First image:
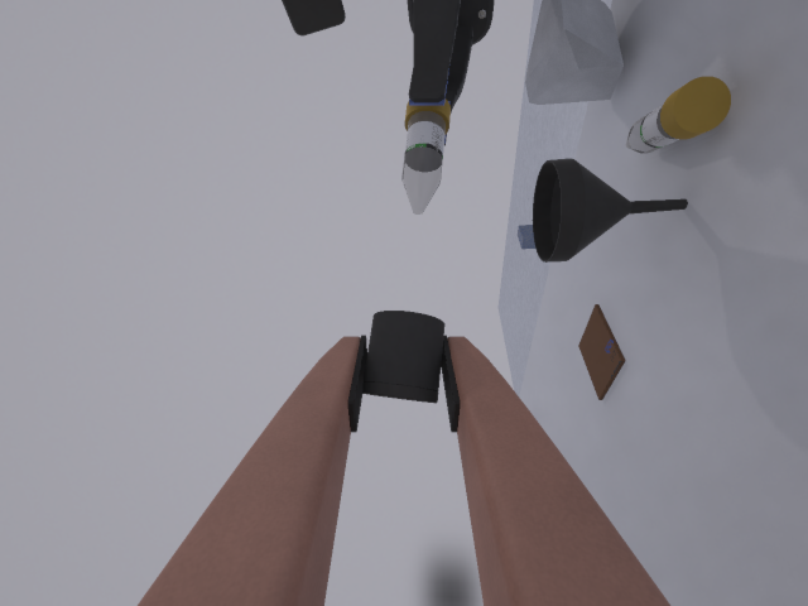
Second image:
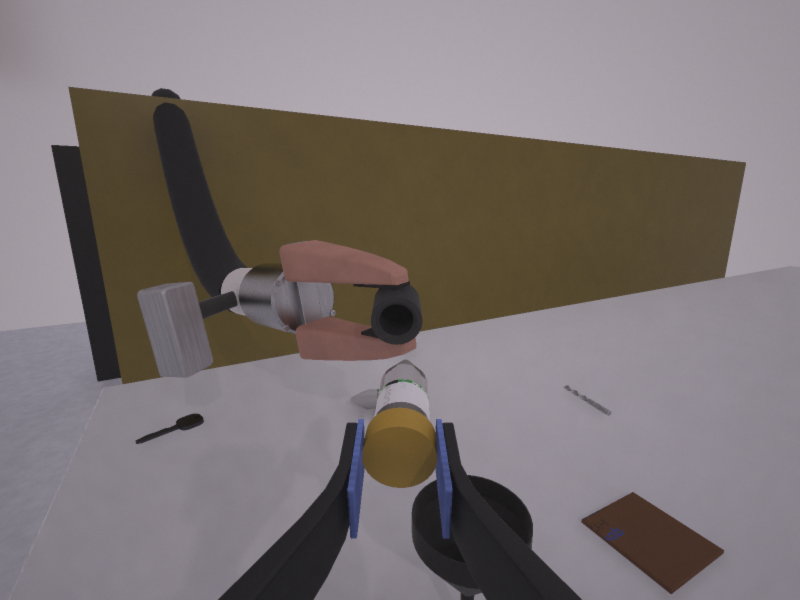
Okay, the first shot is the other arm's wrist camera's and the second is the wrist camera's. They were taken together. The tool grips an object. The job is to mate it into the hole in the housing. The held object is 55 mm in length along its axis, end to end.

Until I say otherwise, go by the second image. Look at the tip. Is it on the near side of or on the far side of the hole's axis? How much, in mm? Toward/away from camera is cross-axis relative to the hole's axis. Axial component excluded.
2.7 mm to the near side

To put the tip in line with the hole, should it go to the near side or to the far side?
Far side

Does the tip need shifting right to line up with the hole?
No

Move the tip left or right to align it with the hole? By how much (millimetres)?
4.3 mm left

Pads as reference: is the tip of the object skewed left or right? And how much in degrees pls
3° right

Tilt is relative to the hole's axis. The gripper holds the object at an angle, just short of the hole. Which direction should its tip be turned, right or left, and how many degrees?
Left, 3 degrees

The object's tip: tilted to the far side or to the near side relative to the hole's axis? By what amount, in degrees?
1° to the far side
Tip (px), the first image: (417, 212)
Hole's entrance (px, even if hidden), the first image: (408, 320)
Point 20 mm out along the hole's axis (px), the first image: (414, 273)
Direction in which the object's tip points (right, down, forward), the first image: [-0.10, 0.96, -0.24]
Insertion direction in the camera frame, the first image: [-0.13, 0.95, -0.28]
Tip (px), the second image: (405, 364)
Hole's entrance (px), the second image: (396, 321)
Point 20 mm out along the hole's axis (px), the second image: (396, 337)
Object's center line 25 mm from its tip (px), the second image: (403, 398)
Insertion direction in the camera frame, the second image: [0.00, -0.35, 0.94]
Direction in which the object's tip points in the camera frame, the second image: [0.05, -0.33, 0.94]
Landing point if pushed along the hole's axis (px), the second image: (404, 316)
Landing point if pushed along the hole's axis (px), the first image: (403, 322)
